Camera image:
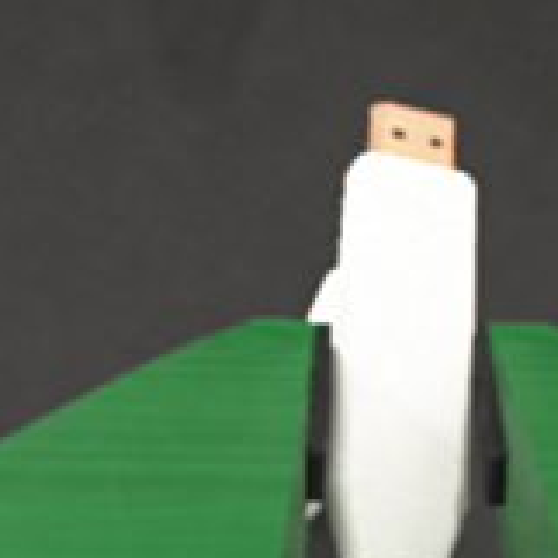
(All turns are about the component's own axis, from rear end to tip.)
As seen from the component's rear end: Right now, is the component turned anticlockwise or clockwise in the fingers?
Clockwise
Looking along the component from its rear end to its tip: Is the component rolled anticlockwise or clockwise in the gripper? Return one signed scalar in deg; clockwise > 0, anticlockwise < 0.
17
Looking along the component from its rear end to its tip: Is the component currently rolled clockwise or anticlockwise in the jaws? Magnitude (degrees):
Clockwise, 17 deg
